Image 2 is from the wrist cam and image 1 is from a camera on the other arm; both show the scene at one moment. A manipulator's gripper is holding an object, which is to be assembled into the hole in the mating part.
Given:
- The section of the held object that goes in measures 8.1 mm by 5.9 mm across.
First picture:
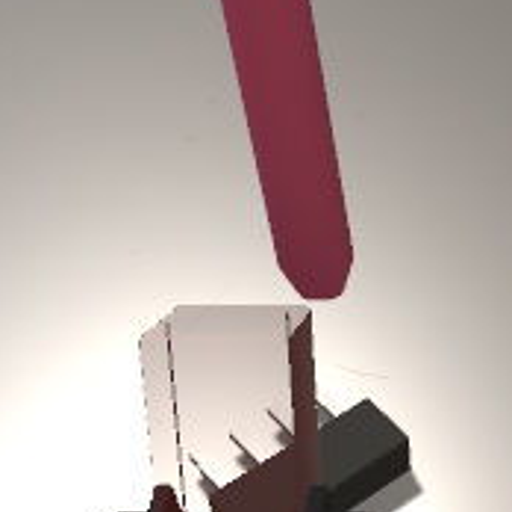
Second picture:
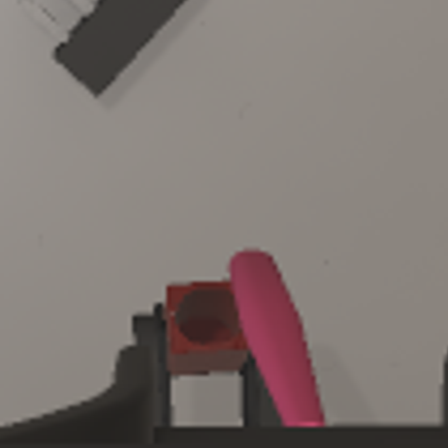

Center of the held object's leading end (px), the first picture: (322, 291)
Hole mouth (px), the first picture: (228, 320)
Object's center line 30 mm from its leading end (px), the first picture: (270, 23)
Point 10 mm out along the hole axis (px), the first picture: (220, 222)
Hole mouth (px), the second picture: (209, 316)
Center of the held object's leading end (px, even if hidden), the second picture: (250, 264)
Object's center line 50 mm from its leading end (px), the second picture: (269, 316)
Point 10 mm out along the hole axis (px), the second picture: (212, 307)
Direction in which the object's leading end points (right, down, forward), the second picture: [-0.01, -0.24, 0.97]
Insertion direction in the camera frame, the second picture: [-0.03, 0.10, 0.99]
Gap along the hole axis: 0.8 mm
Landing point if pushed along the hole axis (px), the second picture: (250, 264)
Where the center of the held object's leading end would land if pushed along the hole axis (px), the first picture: (322, 298)
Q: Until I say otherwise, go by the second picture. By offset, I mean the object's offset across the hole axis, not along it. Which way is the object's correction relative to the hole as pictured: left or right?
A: Left
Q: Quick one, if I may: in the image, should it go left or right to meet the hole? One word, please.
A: left
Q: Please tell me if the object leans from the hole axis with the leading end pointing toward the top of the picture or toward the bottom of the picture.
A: Up
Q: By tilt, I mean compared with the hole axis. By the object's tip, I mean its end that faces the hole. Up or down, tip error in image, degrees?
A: Up 19°
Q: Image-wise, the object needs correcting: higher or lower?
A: Lower
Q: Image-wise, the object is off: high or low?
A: High
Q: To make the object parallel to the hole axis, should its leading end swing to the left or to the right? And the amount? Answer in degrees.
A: Left, 1°
